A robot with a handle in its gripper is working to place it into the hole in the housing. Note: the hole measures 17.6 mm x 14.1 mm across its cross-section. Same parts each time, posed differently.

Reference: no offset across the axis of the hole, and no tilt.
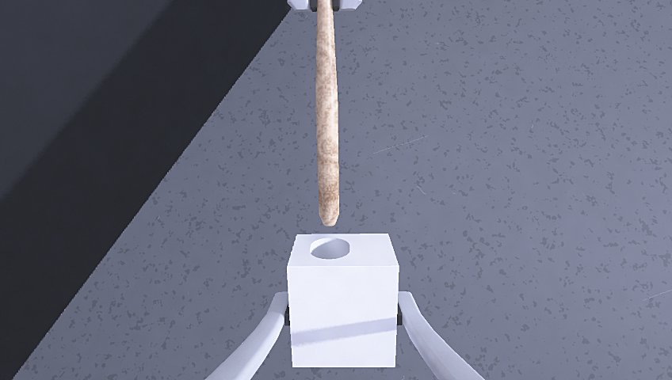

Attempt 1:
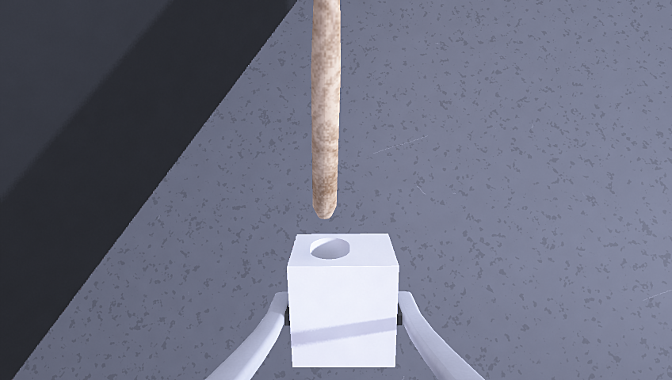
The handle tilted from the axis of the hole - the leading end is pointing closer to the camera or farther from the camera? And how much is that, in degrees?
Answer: 15 degrees farther

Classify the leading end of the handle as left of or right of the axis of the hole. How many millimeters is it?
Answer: 1.4 mm left

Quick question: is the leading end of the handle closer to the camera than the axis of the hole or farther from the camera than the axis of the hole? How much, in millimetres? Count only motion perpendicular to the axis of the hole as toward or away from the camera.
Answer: 16.0 mm closer

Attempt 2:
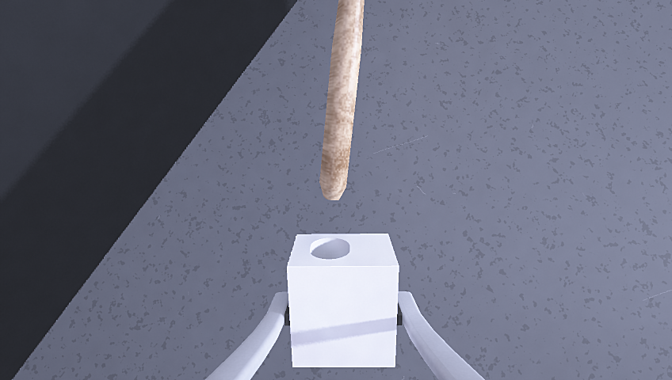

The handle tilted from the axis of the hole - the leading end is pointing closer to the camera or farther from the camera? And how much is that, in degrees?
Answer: 4 degrees closer

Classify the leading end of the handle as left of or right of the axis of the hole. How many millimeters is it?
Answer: 0.8 mm right

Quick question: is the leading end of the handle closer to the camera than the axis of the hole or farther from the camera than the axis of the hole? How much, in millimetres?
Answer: 15.3 mm closer

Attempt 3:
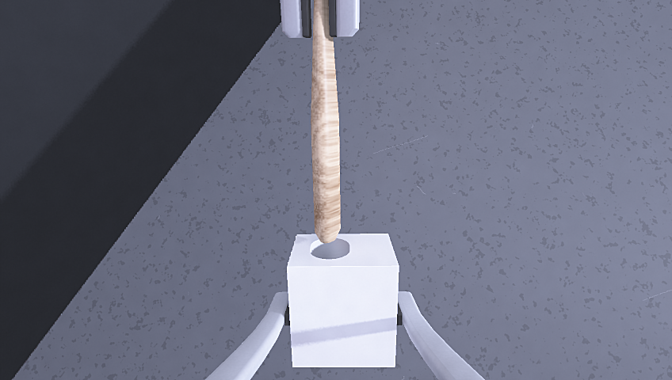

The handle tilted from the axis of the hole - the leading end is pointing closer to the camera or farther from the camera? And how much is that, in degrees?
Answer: 0 degrees

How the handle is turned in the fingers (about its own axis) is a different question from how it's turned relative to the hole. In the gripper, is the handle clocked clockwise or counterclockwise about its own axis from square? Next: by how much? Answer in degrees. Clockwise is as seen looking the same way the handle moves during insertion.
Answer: 31 degrees clockwise

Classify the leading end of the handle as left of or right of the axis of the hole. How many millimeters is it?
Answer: 0.6 mm left

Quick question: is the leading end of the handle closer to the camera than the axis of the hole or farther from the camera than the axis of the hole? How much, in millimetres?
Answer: 1.6 mm farther

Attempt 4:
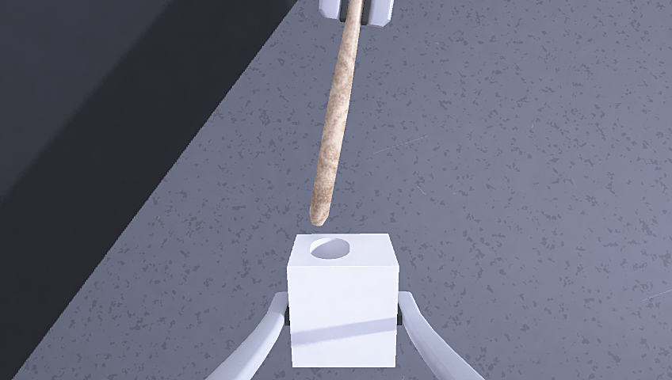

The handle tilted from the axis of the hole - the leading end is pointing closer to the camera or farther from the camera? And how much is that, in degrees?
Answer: 3 degrees farther

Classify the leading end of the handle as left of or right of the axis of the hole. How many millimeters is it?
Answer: 4.3 mm left

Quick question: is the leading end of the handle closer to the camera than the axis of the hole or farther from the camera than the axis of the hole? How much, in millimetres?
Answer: 5.2 mm farther

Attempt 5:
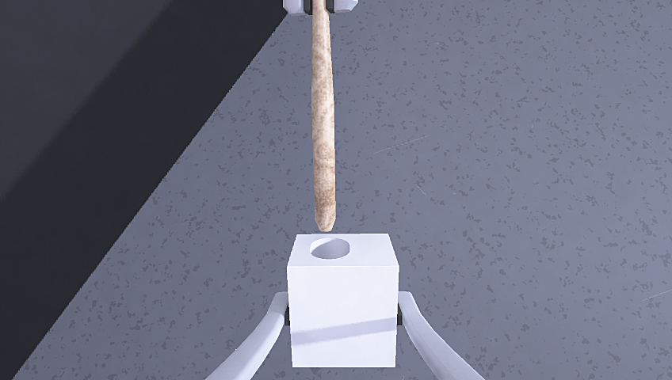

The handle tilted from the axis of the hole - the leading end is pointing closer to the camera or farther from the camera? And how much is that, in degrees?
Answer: 0 degrees

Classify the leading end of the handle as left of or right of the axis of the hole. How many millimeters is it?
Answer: 1.3 mm left

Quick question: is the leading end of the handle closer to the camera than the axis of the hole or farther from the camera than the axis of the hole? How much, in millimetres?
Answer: 2.0 mm closer

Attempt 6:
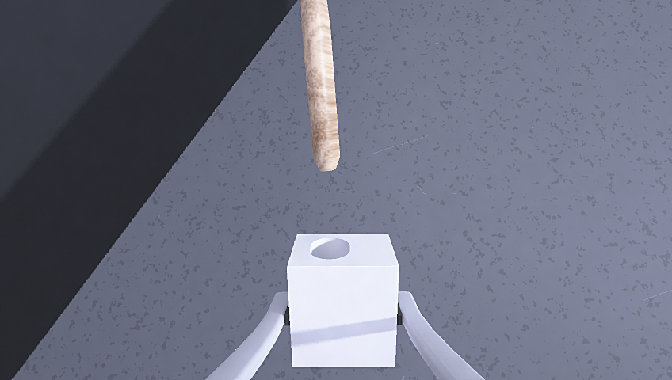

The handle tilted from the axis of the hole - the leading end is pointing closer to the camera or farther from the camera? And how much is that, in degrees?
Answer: 5 degrees closer

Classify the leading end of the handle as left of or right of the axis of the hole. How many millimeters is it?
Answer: 0.1 mm left

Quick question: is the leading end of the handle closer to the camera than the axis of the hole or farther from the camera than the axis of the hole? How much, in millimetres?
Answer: 5.6 mm closer

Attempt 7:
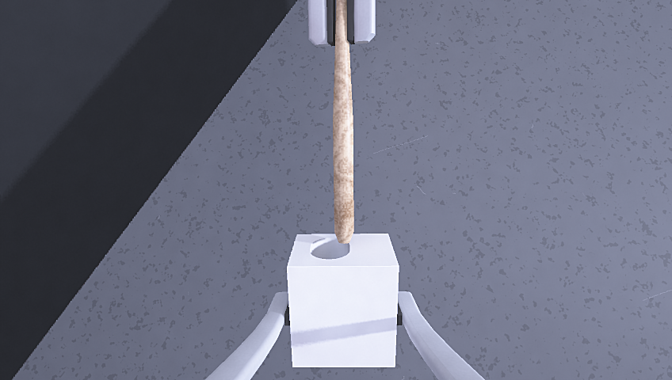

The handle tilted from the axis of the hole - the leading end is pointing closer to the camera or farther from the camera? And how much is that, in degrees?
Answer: 7 degrees closer

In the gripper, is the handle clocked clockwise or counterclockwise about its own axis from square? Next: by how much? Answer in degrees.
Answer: 15 degrees counterclockwise

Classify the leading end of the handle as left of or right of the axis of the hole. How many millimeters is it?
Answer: 5.1 mm right

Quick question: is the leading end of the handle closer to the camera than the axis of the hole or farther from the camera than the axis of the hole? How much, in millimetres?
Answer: 2.0 mm farther
